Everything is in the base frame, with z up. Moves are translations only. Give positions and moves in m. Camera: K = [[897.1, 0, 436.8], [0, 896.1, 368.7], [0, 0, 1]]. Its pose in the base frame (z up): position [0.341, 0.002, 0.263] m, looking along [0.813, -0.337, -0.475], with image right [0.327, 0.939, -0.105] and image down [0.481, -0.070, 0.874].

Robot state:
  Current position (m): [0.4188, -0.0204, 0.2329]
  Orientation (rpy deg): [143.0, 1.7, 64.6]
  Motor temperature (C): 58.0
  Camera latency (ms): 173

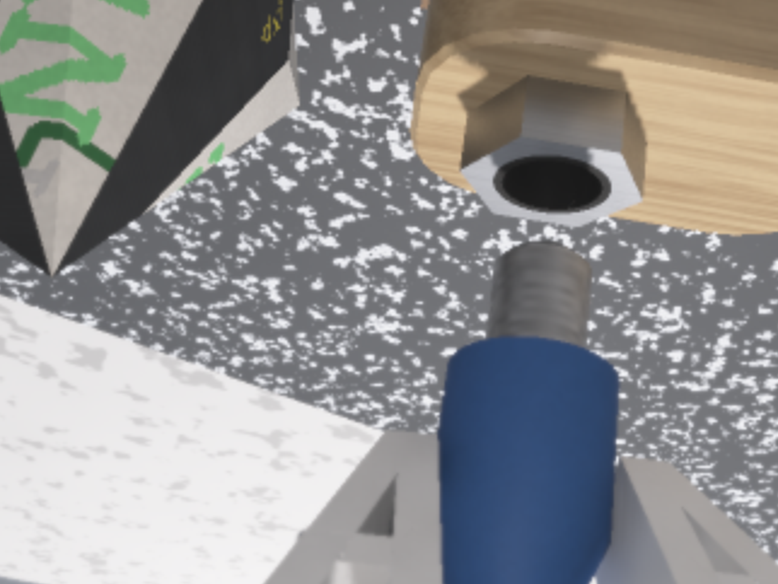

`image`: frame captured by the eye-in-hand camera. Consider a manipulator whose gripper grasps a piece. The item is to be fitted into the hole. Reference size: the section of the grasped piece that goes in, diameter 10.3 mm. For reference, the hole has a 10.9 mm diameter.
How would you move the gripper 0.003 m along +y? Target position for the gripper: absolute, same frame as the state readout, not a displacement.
[0.4188, -0.0174, 0.2329]
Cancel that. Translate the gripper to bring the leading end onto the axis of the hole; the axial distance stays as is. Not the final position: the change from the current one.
[0.0000, 0.0000, 0.0000]
